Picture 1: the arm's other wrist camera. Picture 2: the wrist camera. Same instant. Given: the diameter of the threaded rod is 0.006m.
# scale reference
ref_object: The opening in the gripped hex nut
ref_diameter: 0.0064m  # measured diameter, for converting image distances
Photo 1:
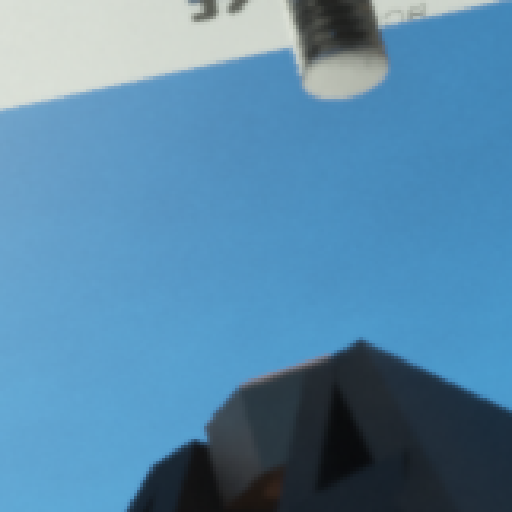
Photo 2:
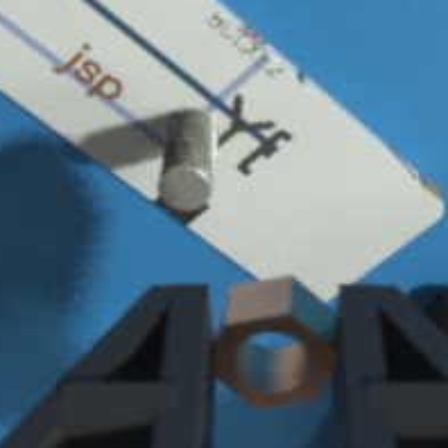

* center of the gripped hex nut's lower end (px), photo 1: [291, 391]
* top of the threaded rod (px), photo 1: [346, 75]
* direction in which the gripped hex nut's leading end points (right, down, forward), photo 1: [-0.31, -0.79, 0.53]
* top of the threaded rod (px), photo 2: [185, 189]
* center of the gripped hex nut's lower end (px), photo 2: [275, 320]
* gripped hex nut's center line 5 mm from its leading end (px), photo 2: [272, 362]
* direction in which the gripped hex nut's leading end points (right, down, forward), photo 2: [0.06, -0.39, 0.92]
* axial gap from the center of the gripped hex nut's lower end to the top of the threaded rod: 17 mm
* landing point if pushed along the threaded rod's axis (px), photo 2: [275, 198]
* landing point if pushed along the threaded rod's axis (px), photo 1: [240, 145]

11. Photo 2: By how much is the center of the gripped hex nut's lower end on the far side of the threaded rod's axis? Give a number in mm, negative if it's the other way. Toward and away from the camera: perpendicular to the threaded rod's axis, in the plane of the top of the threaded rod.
0

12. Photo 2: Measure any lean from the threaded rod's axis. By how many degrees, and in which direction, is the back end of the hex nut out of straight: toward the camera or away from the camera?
4°, toward the camera

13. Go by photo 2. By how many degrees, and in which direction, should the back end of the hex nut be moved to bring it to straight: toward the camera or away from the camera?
4°, away from the camera

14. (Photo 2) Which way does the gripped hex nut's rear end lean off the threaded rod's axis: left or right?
left

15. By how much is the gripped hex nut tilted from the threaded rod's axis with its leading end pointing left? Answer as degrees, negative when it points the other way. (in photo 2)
-4

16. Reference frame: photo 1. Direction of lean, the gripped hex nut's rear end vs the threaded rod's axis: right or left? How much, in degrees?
right, 5°

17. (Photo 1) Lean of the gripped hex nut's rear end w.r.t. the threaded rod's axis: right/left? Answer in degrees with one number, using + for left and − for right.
-5
